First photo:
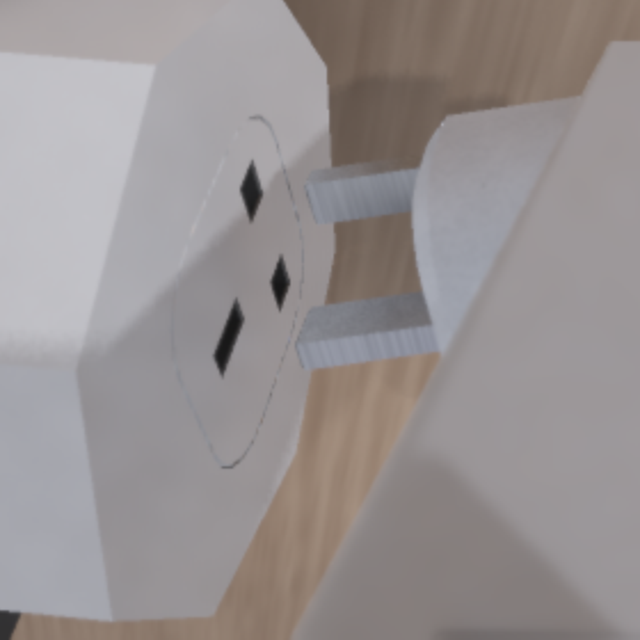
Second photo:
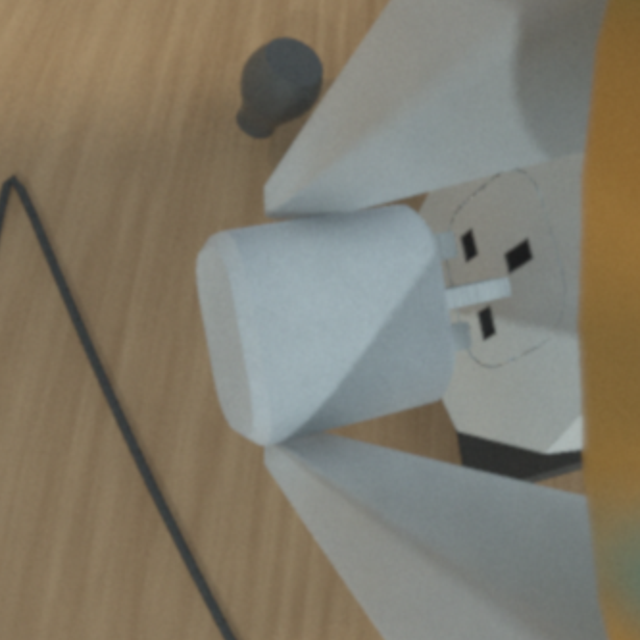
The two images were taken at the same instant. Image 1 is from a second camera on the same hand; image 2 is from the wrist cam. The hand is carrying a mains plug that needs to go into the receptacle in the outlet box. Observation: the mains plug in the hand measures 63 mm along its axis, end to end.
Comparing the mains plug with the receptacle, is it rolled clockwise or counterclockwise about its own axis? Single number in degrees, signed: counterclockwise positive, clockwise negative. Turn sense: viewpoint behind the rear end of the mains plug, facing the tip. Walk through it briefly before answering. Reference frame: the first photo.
Across its tip, its midline runs from (287, 214) to (345, 389)
Matched to the receptacle, that would run from (280, 240) to (350, 361)
So it's rolled about 20° clockwise
=> -20
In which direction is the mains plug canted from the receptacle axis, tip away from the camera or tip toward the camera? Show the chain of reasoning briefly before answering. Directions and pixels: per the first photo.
If it were straight, the mains plug would be seen about 74° from end-on
It's seen about 71° from end-on
Its rear end leans 74 - 71 = 3° toward the camera, so its tip points away from the camera
=> Away
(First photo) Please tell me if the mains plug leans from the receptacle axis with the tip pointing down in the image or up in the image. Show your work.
Tip at (317, 304)
20 mm back along its center line: (464, 283)
If it were straight, that would be at (466, 318)
The difference has a component of 34.5 px up in the image
At about 7.68 px/mm, that's 34.5 / 7.68 = 4.5 mm
Its rear end leans asin(4.5 / 20) = 13° that way, so its tip points down in the image
=> Down
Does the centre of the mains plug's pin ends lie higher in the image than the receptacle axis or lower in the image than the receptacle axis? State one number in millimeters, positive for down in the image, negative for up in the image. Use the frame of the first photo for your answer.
0.8
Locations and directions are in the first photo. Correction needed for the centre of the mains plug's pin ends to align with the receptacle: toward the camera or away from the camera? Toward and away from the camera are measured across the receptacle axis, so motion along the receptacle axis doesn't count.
Away
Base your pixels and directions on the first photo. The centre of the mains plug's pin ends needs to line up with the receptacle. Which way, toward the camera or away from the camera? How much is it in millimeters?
Away, 11.1 mm
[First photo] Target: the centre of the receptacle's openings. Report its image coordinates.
(246, 292)
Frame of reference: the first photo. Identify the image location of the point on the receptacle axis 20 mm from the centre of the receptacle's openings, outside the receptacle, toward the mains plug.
(385, 305)
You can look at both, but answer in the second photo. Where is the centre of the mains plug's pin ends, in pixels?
(482, 288)
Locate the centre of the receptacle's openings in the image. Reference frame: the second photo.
(499, 268)
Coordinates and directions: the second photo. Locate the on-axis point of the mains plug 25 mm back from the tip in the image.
(388, 307)
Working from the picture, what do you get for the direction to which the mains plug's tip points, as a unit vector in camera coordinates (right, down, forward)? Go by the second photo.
[0.94, -0.18, 0.28]
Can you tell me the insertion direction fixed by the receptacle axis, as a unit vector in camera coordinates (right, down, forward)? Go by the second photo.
[0.93, 0.03, 0.37]
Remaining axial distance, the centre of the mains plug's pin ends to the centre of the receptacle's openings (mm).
13.6 mm
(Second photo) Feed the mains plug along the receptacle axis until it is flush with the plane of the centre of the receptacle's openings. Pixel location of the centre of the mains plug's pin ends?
(524, 290)
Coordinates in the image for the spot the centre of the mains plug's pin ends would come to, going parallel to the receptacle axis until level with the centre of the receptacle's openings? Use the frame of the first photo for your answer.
(217, 295)
